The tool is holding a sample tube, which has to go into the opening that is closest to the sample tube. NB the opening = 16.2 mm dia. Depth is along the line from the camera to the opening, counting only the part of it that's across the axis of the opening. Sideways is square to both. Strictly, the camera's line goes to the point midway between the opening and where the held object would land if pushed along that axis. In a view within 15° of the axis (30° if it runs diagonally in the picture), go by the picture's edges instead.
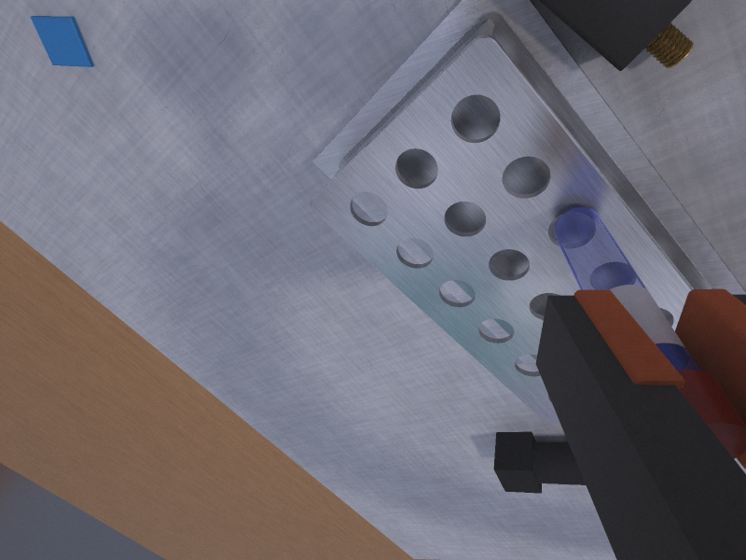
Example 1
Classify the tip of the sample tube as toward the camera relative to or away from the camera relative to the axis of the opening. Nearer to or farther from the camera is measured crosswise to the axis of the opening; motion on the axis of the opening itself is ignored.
toward
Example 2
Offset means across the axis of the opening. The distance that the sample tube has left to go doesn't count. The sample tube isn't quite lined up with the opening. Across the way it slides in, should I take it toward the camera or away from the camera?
away
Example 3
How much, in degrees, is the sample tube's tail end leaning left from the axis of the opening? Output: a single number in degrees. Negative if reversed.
-12
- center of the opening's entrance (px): [571, 230]
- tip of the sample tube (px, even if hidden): [575, 224]
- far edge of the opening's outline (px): [573, 248]
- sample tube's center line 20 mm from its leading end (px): [594, 258]
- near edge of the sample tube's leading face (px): [573, 208]
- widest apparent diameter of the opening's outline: 48 px
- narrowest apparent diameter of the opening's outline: 36 px
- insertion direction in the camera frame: [0.26, -0.63, 0.73]
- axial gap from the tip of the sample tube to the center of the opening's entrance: 3.4 mm
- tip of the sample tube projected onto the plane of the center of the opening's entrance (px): [574, 219]
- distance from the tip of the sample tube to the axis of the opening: 4.9 mm
